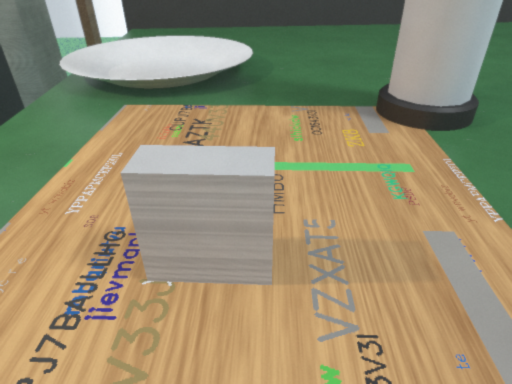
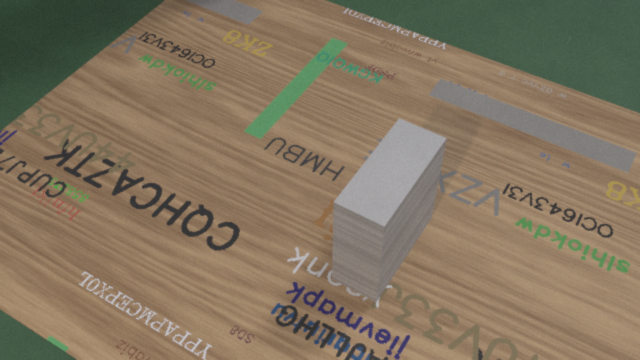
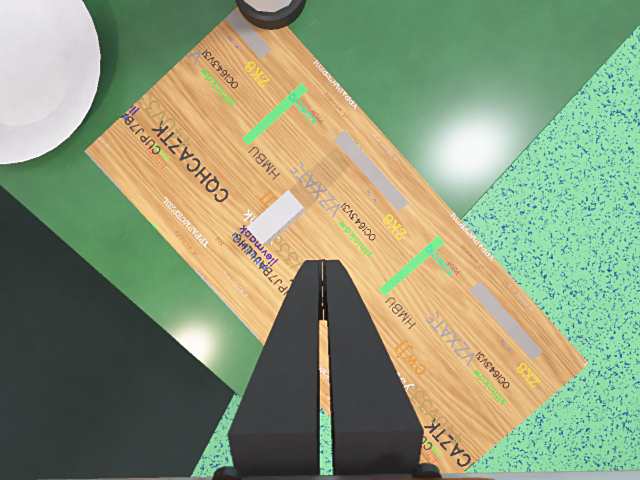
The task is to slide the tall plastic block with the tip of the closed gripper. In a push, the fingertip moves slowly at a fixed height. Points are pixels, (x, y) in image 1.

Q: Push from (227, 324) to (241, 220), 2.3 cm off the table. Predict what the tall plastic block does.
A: It slides, and turns counterclockwise by about 45° (seen from above).
